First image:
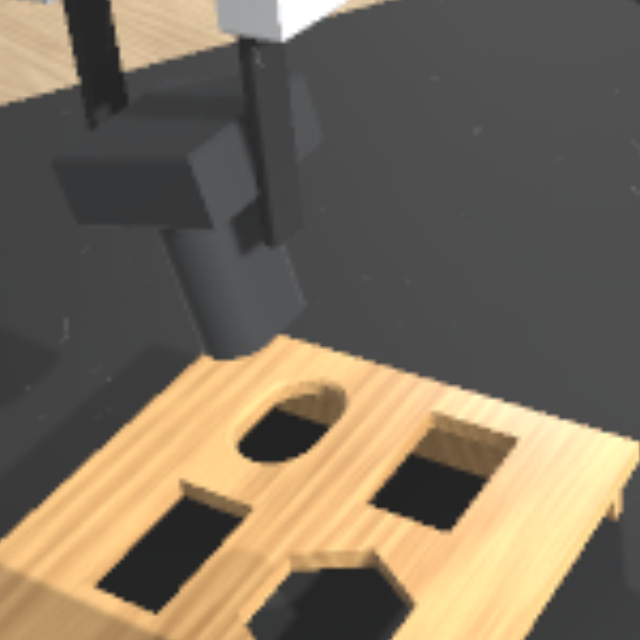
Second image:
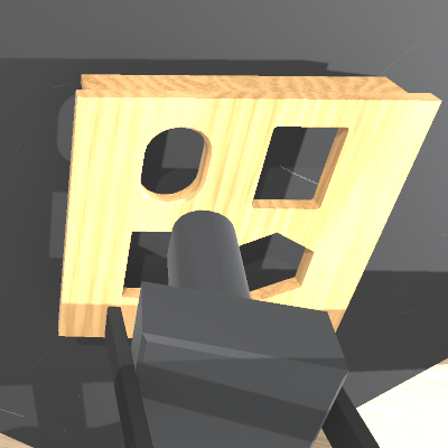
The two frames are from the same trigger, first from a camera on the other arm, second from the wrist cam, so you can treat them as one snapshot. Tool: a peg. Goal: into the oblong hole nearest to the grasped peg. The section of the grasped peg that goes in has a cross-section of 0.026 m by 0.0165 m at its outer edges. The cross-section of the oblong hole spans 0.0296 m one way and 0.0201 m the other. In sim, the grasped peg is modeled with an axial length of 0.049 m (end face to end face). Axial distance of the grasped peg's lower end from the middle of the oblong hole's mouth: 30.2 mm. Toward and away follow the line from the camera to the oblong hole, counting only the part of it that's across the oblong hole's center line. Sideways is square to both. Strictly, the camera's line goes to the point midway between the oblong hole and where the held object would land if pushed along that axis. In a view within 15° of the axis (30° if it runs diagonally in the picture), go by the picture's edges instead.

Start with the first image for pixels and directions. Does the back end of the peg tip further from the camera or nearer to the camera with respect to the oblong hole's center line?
further

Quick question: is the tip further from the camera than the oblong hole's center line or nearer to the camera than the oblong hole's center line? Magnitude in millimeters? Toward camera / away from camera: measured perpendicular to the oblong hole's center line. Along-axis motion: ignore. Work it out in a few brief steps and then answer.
The first image: tip at [254, 326], oblong hole at [288, 418]
The second image: tip at [200, 246], oblong hole at [174, 167]
Let g be the gap along the axis, d the offset away from the first image's camera, and s the offset to the right in the first image
s ≈ -3.5 mm
In the first image it looks 20.5 mm out along the axis: 0.77 g + 0.64 d = 20.5
In the second image it looks 22.8 mm out along the axis: 0.62 g - 0.76 d - 0.19 s = 22.8
Solving: g = 30.3 mm, d = -4.4 mm
=> nearer, 4.4 mm

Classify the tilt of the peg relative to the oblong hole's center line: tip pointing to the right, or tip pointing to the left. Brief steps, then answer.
Tip at [254, 326]
30 mm back along its center line: [208, 201]
If it were straight, that would be at [231, 204]
The difference has a component of 22.2 px to the left
At about 5.06 px/mm, that's 22.2 / 5.06 = 4.4 mm
Its back end leans asin(4.4 / 30) = 8° that way, so its tip points to the right
=> right

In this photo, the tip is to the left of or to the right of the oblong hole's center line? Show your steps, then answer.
Tip at [254, 326], oblong hole at [288, 418]
Gap along the axis ≈ 30.2 mm
Pushed straight in, it lands at [275, 433]
Its miss has a component of 15.4 px to the left
Scale that way ≈ 4.43 px/mm
Offset = 15.4 / 4.43 = 3.5 mm
=> left

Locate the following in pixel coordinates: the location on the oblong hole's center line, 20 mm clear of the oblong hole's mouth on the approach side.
[275, 349]

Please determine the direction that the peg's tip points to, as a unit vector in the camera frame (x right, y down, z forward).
[0.27, 0.81, 0.52]

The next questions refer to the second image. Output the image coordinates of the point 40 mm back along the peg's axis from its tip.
[218, 373]

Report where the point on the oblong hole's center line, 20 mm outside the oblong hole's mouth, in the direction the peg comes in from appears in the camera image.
[191, 207]

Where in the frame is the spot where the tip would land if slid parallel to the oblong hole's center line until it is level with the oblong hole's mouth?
[172, 181]
